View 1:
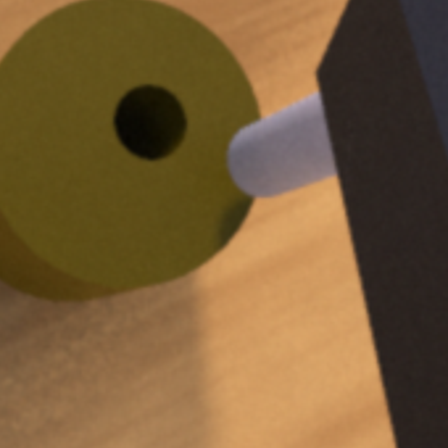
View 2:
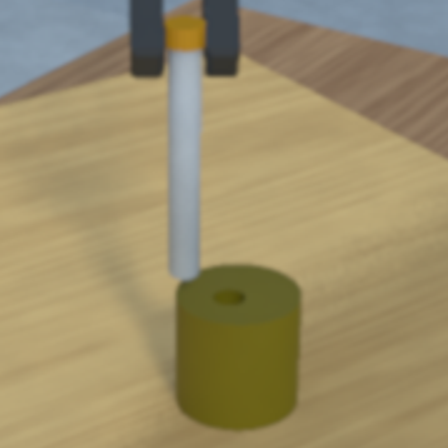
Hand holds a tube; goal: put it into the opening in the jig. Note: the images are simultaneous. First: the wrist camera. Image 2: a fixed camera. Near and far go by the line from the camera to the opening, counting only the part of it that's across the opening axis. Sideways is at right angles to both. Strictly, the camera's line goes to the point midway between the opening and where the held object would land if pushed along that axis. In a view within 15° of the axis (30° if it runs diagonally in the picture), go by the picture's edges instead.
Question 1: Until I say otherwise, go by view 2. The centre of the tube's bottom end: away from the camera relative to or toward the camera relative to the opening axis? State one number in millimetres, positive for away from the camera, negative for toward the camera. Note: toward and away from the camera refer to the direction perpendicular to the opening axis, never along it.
+3

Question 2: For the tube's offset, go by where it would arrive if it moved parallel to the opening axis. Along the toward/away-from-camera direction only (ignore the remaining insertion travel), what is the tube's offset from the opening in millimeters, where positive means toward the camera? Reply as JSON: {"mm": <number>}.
{"mm": -3}

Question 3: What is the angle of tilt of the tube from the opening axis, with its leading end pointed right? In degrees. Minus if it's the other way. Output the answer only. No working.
0
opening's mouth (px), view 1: [150, 122]
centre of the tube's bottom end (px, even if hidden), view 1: [260, 161]
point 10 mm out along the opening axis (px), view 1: [169, 110]
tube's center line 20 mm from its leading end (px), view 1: [313, 139]
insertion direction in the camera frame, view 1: [-0.22, 0.32, 0.92]
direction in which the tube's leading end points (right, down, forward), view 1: [-0.22, 0.32, 0.92]
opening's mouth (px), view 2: [229, 297]
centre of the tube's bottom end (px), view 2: [183, 273]
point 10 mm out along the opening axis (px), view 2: [229, 269]
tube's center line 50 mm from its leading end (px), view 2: [184, 124]
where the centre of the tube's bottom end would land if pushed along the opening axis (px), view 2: [183, 292]
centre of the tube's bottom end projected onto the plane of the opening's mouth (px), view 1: [244, 168]

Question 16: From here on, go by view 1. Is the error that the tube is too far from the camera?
Yes

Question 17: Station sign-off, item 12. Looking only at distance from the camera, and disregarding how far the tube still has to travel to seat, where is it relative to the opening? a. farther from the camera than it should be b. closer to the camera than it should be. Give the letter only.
a
